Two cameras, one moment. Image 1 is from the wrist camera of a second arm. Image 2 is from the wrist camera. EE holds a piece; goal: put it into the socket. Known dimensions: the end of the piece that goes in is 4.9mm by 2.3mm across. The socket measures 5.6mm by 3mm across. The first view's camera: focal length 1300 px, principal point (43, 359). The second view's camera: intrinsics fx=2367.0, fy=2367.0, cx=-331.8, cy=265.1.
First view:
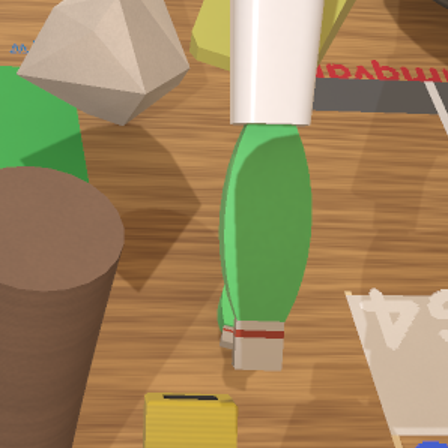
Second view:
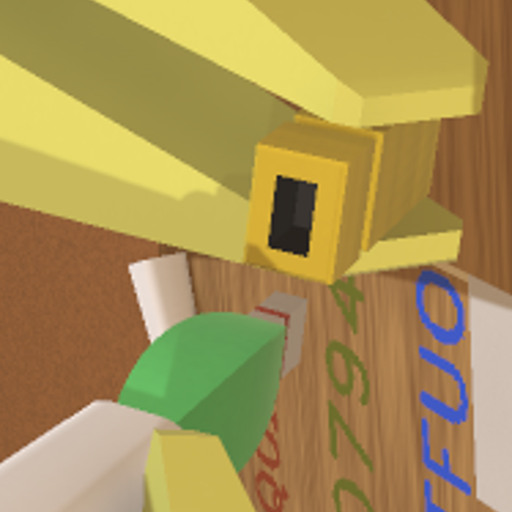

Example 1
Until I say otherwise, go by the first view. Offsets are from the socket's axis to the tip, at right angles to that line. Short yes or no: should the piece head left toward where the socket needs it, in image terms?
Yes
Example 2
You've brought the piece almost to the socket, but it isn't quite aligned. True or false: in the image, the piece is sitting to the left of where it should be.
False
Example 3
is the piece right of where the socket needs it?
yes
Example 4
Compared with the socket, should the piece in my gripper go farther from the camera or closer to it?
It should go closer to the camera.
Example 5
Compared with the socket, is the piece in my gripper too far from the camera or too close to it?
It's too far from the camera.
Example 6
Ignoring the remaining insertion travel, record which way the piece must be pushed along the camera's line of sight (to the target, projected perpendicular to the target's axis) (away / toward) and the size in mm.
Toward, 2 mm
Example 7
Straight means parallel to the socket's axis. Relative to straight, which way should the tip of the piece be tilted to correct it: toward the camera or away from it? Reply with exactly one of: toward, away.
toward
